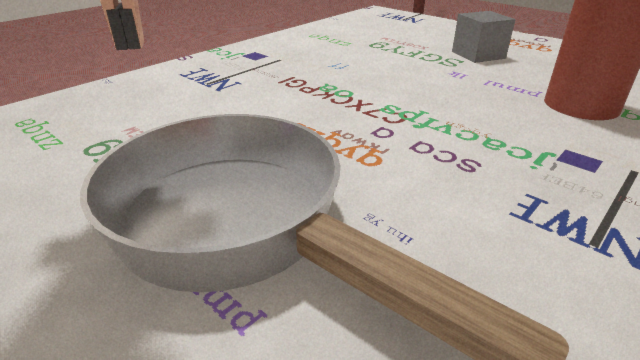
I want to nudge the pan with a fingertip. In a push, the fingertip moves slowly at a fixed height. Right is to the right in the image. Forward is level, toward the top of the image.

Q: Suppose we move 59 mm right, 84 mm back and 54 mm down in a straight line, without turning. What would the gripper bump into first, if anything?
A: Nothing
